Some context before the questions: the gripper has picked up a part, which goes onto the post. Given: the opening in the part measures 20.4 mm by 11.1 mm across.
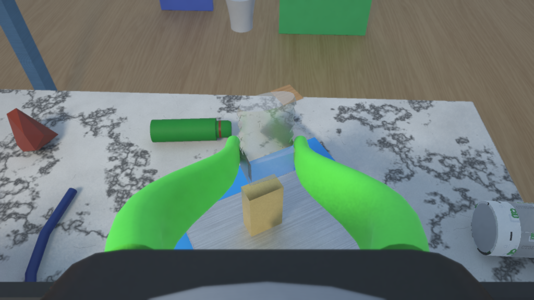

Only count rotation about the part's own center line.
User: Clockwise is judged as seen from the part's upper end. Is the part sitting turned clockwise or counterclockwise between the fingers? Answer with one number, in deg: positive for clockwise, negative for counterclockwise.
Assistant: -22

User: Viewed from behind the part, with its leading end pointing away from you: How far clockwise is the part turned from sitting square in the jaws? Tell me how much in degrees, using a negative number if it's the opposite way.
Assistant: -22

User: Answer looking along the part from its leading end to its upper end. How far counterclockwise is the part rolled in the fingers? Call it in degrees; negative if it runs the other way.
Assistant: -22

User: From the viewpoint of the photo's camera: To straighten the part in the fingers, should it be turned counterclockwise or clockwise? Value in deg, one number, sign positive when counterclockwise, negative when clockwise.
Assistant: -22
